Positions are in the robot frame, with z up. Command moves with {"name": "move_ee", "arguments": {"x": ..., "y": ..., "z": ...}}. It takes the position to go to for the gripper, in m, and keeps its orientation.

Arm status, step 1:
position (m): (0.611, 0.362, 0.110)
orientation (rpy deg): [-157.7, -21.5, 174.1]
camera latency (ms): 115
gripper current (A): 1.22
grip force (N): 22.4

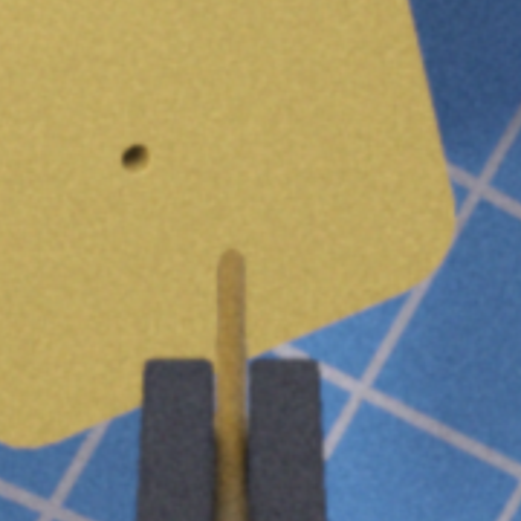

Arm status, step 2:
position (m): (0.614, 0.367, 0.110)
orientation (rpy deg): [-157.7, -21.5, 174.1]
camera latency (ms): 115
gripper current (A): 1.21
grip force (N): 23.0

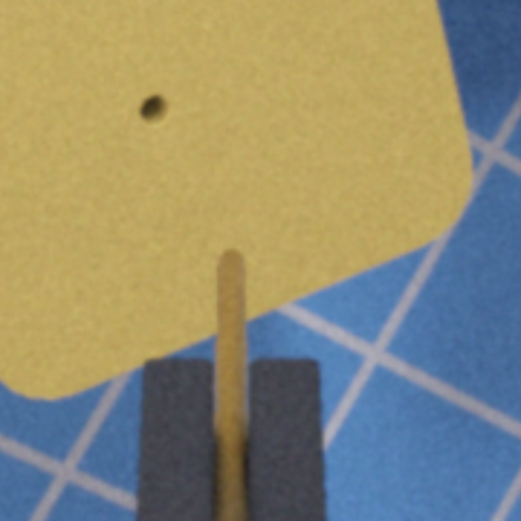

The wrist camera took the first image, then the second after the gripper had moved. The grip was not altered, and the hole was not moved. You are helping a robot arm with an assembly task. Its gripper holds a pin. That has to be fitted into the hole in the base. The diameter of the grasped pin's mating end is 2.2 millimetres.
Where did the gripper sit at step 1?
(0.611, 0.362, 0.110)
